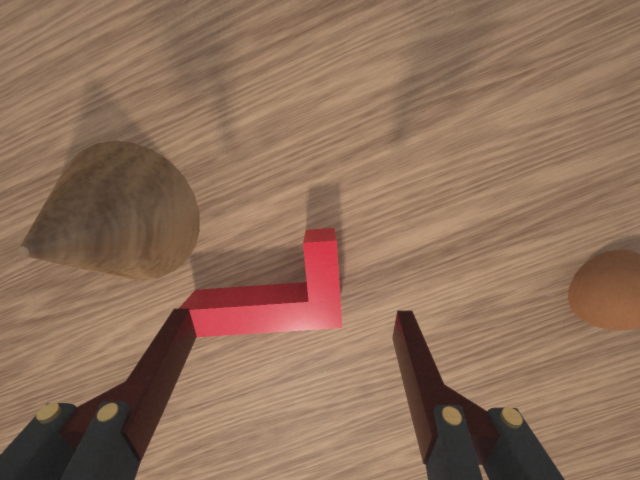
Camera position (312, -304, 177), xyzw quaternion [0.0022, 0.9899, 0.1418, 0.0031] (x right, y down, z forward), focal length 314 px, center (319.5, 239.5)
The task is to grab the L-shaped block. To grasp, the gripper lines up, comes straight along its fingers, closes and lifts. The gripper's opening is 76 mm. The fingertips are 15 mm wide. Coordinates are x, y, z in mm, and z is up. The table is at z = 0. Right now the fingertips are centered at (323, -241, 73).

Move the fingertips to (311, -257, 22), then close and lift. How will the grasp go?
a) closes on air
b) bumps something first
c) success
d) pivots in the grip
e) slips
c

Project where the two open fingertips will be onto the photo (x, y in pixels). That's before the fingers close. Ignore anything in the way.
(250, 242) and (397, 244)

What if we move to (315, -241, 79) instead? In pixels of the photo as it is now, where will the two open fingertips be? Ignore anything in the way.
(210, 332) and (422, 334)

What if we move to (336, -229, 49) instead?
(188, 317) and (353, 319)
